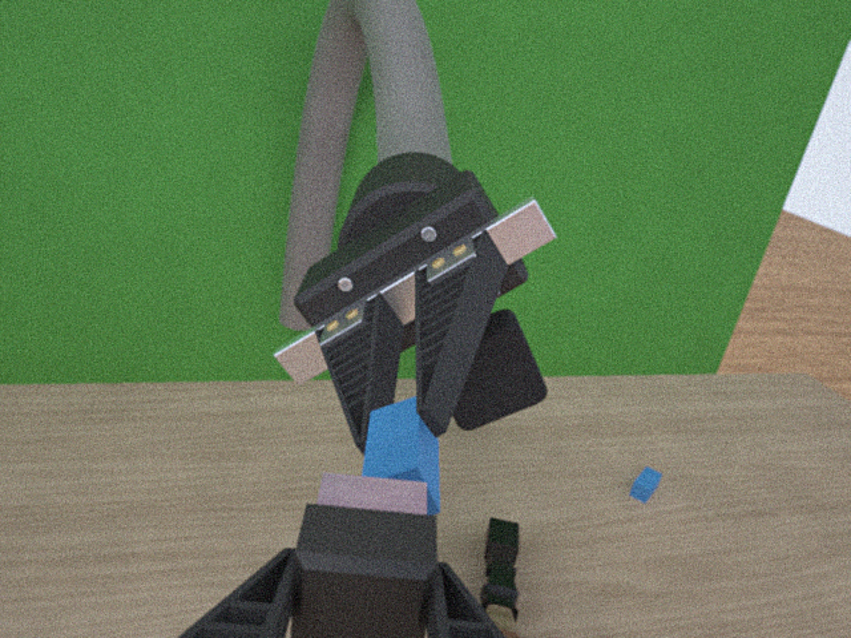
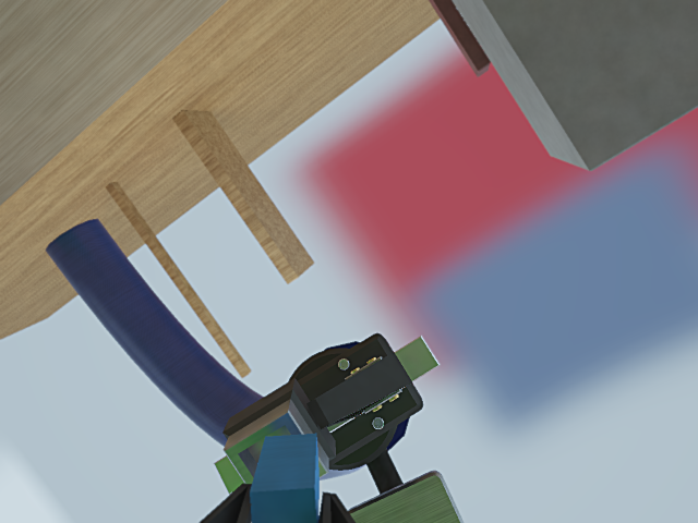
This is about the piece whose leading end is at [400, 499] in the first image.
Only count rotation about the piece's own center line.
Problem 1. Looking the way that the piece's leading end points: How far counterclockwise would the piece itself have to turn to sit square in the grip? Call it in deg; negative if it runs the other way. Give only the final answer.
-11
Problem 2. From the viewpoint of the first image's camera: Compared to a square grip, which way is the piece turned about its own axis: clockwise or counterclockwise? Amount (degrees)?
Clockwise, 11°
